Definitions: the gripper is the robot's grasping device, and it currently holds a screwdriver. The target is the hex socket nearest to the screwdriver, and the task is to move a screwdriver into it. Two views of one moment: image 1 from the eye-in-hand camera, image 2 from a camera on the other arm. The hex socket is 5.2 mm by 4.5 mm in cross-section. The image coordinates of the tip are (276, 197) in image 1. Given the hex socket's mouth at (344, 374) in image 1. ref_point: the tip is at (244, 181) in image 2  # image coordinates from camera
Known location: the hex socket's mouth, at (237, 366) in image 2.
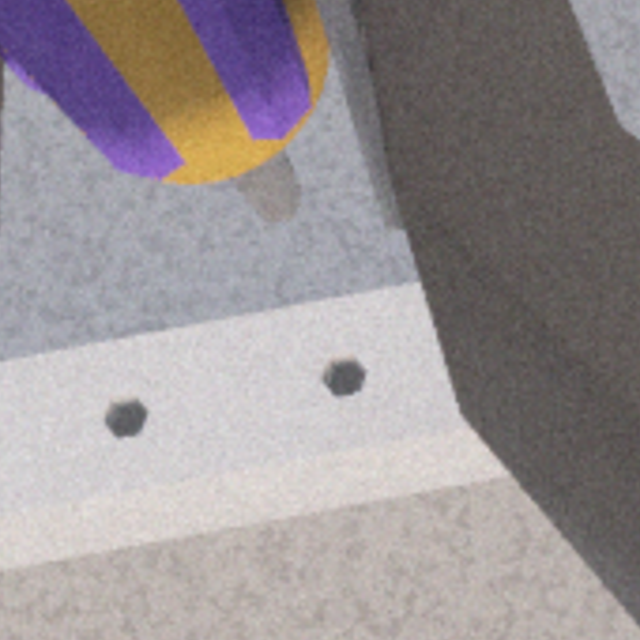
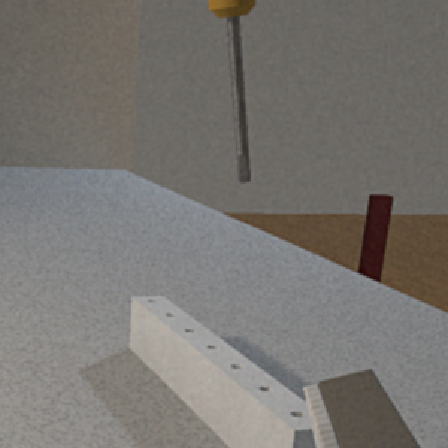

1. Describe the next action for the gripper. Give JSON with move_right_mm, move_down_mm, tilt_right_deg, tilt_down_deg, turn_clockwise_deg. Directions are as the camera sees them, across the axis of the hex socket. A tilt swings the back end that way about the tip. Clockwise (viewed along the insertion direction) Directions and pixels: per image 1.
{"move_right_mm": -0.3, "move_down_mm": -4.2, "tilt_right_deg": -1, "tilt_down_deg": -10, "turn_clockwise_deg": 0}
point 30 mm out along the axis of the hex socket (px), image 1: (318, 296)
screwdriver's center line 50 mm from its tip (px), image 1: (208, 73)
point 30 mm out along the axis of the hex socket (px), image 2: (244, 293)
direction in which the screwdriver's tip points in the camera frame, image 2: [0.11, 0.91, 0.41]
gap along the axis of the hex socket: 72.1 mm
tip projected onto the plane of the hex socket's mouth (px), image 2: (227, 367)
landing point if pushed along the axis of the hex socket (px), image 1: (348, 412)
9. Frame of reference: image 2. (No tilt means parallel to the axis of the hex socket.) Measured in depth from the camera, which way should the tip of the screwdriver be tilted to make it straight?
Toward the camera
